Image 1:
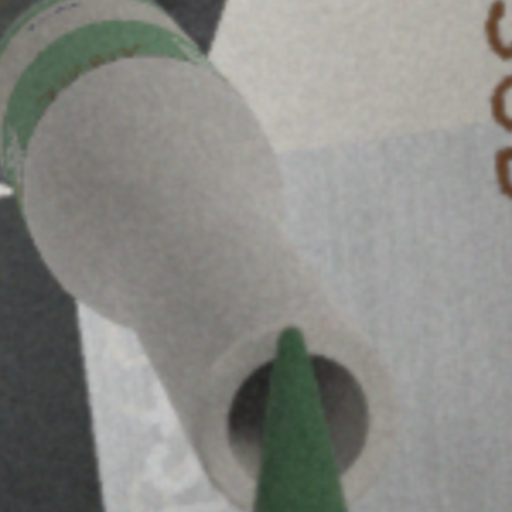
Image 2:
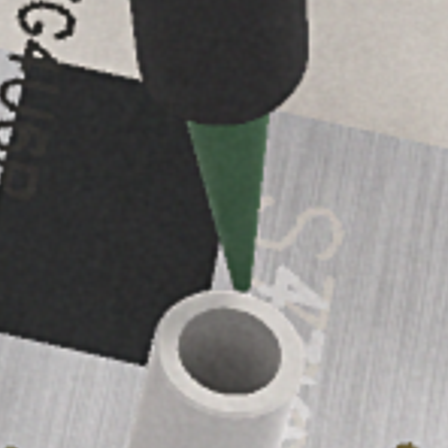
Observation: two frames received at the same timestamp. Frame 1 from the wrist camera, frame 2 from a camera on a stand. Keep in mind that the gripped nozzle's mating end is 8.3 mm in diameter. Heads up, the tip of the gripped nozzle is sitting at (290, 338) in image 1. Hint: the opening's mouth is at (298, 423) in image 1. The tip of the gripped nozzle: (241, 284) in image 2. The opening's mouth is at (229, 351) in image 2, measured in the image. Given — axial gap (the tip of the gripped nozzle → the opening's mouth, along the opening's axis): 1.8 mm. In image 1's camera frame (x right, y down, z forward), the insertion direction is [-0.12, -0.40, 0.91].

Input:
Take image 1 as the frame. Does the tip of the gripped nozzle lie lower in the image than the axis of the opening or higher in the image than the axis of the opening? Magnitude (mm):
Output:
5.9 mm higher

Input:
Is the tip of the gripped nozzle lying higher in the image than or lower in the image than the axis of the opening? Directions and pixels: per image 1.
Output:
Higher

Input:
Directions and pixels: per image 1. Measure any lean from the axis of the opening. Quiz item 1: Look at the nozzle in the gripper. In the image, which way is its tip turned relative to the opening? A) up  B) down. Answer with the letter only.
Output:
A

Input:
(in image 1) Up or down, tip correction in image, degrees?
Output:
Down 11°

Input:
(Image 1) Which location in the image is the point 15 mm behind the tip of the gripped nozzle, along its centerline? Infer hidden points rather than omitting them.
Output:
(296, 450)

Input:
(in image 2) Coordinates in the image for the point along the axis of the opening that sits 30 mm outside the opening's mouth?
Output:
(286, 152)

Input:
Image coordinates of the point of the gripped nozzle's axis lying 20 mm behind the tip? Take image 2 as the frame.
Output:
(233, 179)

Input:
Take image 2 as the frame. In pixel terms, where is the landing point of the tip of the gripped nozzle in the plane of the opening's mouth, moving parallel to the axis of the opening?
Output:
(238, 295)

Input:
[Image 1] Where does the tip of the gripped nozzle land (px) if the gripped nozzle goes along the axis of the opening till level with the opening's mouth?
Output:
(286, 331)

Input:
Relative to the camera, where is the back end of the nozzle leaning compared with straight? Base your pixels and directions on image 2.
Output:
Toward the camera

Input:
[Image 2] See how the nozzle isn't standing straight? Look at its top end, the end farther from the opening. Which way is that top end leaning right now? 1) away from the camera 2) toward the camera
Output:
2

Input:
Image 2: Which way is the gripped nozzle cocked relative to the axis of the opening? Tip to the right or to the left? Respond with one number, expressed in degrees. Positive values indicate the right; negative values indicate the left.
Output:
9

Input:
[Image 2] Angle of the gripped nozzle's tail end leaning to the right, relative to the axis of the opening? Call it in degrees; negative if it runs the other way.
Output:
-9
